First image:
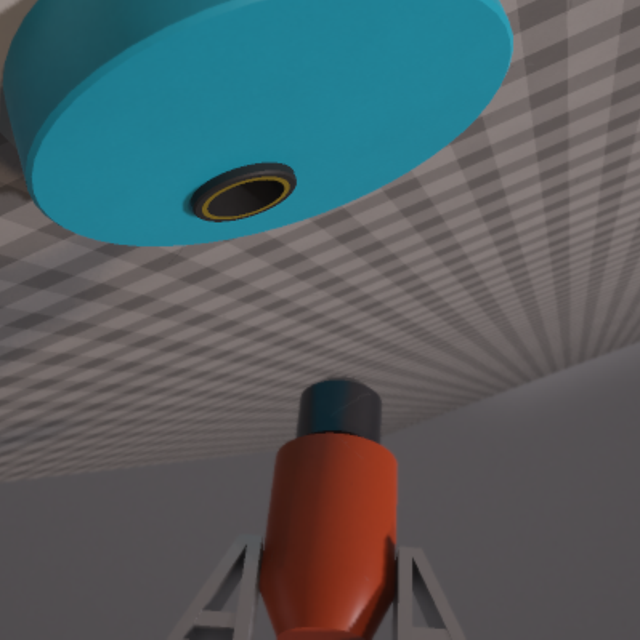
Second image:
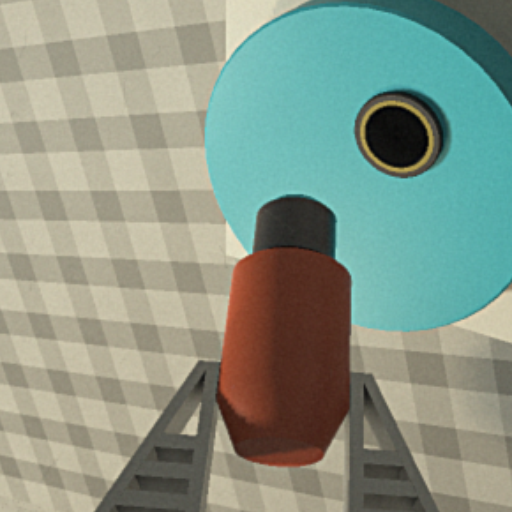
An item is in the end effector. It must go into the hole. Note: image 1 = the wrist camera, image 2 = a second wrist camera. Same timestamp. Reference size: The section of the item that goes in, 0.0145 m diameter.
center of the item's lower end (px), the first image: (341, 392)
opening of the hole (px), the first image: (246, 198)
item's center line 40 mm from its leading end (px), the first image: (323, 627)
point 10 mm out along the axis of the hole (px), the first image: (262, 246)
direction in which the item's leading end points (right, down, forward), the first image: [0.06, -0.75, 0.66]
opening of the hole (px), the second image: (396, 137)
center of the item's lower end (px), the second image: (297, 209)
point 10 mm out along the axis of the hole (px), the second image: (381, 154)
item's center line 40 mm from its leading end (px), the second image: (280, 438)
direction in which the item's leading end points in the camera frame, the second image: [0.06, -0.75, 0.66]
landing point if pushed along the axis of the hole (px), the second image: (374, 129)
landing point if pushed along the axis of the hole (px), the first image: (273, 191)

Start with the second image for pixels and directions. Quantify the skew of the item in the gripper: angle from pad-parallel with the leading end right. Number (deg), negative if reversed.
0

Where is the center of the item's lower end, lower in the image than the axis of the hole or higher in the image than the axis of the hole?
higher

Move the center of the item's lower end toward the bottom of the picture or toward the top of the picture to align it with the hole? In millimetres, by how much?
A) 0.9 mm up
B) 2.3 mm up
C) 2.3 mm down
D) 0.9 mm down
D

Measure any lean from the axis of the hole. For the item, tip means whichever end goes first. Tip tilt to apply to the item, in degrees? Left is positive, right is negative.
-19°

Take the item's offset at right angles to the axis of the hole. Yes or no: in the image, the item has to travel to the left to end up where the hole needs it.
No

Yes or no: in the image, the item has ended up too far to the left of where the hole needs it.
Yes

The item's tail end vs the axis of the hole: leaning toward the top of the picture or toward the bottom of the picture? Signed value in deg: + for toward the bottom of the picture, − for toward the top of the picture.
27
